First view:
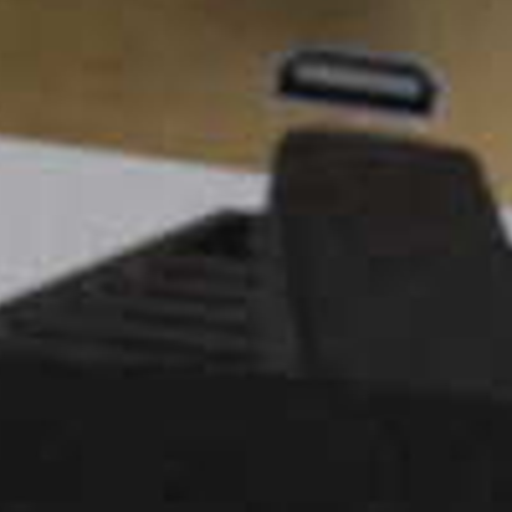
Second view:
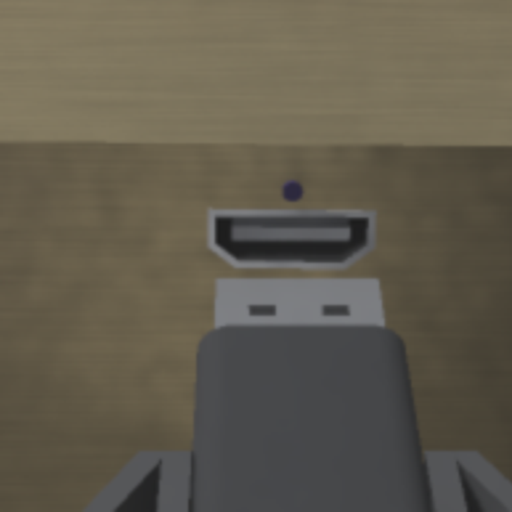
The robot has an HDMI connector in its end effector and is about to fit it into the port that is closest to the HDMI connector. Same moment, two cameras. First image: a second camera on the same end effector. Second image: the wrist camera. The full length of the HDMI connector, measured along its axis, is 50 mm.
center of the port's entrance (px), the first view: (358, 82)
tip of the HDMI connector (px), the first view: (363, 150)
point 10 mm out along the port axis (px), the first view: (367, 121)
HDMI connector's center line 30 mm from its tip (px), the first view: (398, 314)
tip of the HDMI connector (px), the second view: (296, 299)
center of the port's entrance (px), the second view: (291, 239)
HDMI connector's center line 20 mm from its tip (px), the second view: (306, 480)
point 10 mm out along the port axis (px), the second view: (295, 309)
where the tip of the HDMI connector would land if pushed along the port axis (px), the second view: (292, 219)
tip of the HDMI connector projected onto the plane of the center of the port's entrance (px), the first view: (353, 103)
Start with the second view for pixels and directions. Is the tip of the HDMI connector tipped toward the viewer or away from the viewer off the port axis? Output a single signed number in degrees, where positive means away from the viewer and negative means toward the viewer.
0.0
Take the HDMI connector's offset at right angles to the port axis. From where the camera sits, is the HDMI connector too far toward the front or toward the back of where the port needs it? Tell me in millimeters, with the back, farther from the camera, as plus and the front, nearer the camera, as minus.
-2 mm
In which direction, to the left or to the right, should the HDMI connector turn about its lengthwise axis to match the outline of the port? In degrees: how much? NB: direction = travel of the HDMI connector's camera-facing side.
right, 0.6 degrees
